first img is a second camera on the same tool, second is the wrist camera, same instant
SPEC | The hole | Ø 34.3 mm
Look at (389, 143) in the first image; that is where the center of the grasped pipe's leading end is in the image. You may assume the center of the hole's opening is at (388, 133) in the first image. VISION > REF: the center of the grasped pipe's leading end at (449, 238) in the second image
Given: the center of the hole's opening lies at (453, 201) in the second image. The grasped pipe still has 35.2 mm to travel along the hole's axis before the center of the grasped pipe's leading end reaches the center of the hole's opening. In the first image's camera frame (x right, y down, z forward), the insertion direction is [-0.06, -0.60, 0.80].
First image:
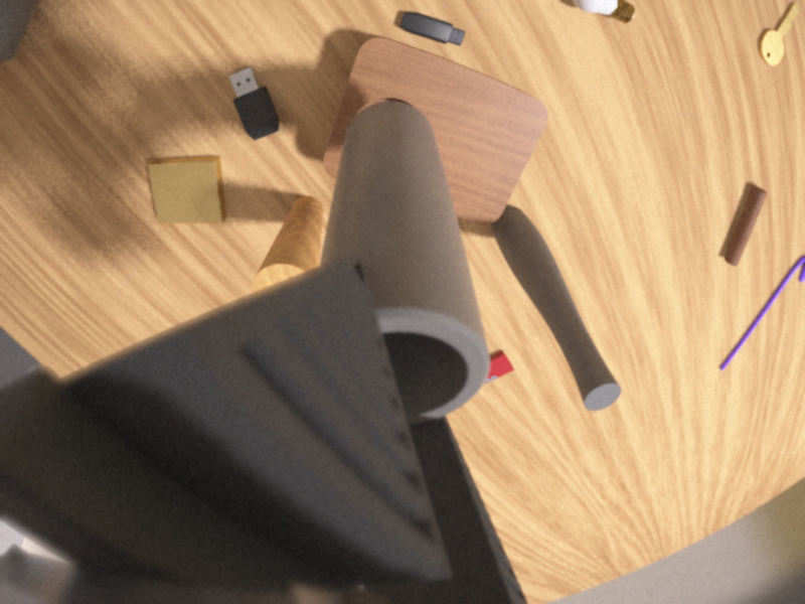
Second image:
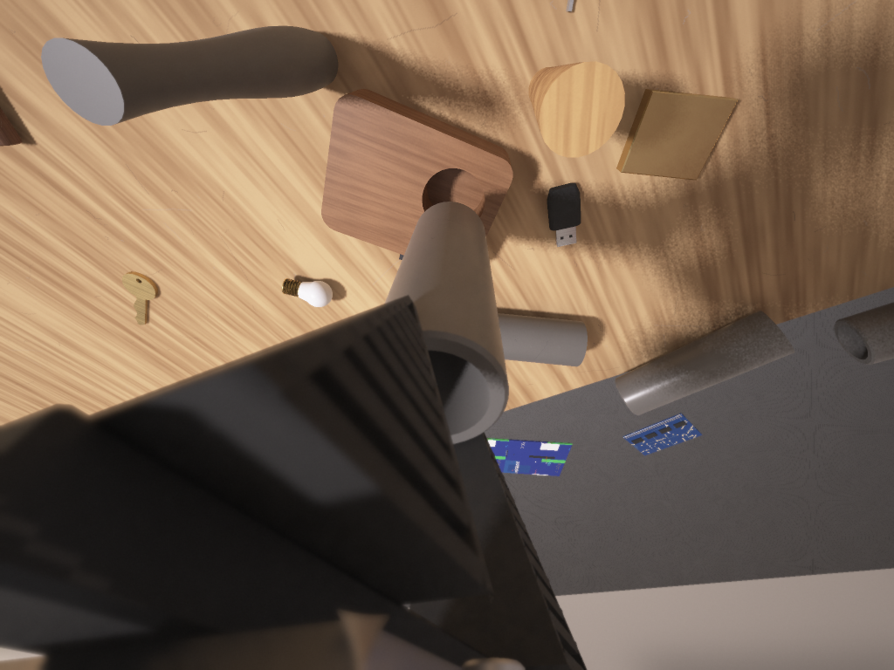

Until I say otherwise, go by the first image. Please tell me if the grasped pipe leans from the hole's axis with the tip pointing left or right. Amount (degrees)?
1 deg right
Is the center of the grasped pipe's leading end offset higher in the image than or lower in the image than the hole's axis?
Higher
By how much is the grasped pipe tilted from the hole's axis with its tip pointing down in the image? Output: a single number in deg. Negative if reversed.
-6
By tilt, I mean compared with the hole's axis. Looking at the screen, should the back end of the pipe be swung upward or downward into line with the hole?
upward
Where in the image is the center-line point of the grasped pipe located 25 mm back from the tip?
(390, 171)
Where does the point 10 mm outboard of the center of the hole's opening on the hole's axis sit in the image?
(388, 139)
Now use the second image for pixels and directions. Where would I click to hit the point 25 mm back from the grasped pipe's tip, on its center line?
(447, 258)
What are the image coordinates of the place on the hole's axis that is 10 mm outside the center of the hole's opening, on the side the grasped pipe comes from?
(452, 208)
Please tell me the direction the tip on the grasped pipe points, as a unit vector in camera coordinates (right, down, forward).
[0.04, -0.55, 0.83]
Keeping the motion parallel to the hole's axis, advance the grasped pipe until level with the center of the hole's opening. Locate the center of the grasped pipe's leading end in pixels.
(453, 211)
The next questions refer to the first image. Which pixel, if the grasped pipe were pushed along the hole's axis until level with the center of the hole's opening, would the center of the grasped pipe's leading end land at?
(387, 122)
